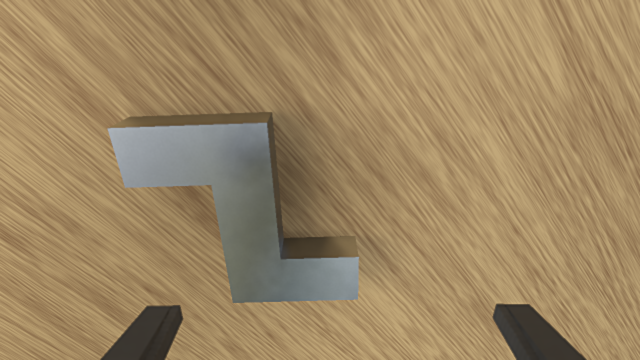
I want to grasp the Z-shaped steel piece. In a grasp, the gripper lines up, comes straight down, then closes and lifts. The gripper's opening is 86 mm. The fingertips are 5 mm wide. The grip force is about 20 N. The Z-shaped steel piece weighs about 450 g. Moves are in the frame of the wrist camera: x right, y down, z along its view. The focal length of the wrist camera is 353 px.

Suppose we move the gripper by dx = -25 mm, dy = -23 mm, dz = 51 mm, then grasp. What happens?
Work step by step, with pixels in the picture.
Open fingertips: (170, 211) and (374, 210)
Their height above the table: 10 mm
Way in: clear.
The fingers overlap it by 6 mm from their tips.
Width at the pads: 23 mm
Once gripped, the pads press on it head-on.
Weight: about 450 g
Center of mass: (251, 214), 3 mm horizontally from the middle of where it's gripped
The pads can hold that.
Answer: It's held firmly, and lifts cleanly.
